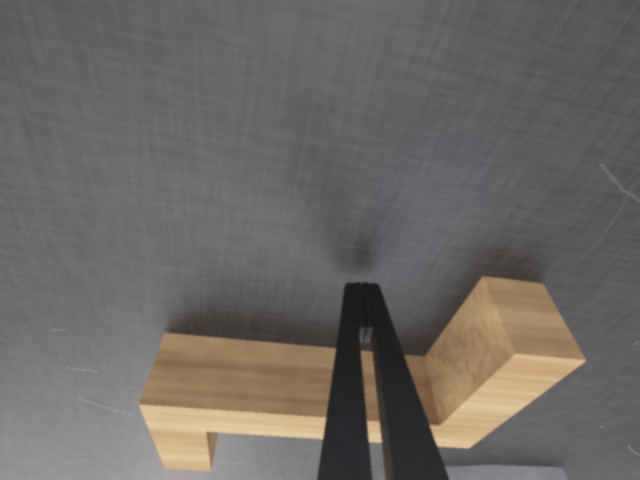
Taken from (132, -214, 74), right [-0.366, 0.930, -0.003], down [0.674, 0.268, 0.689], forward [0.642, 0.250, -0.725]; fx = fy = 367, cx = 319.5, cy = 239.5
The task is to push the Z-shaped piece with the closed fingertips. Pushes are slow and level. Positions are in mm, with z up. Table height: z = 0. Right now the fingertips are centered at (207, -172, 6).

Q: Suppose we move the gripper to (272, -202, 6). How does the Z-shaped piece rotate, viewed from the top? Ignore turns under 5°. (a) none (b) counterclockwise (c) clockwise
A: b
